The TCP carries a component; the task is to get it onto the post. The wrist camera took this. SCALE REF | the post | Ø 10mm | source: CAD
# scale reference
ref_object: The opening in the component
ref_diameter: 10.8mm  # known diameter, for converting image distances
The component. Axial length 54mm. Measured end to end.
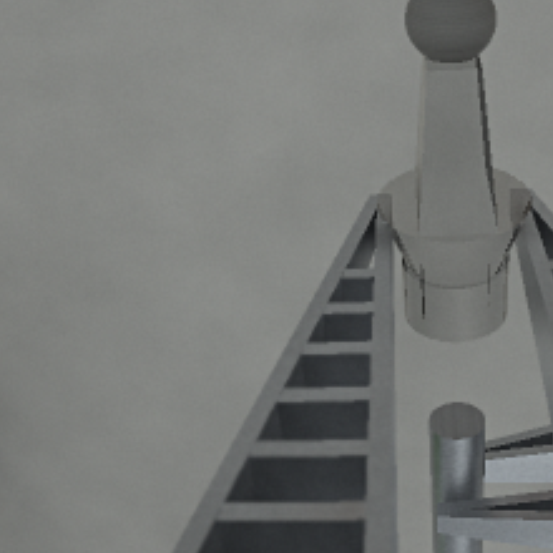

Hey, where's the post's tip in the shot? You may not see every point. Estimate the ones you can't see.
[457, 420]
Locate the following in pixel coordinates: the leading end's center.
[456, 311]
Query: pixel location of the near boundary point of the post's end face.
[457, 439]
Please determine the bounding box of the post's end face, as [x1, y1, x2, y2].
[428, 402, 485, 439]
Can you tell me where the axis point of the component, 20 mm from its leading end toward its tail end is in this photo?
[454, 205]
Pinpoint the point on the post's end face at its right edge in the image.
[485, 420]
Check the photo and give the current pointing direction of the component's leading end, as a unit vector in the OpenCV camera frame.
[0.04, 0.88, 0.47]
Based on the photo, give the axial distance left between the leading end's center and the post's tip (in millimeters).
23 mm
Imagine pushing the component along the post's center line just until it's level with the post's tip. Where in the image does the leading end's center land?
[457, 419]
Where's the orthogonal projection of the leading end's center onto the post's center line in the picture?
[456, 312]
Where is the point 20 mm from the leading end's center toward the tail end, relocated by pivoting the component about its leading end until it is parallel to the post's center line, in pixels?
[454, 201]
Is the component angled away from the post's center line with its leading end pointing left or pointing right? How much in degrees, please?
0°
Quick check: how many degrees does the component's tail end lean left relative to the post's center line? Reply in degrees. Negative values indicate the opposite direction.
0
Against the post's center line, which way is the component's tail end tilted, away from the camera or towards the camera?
towards
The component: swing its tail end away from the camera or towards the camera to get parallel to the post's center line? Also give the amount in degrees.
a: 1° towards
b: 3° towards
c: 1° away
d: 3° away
d
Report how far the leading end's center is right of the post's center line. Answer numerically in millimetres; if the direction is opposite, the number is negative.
0
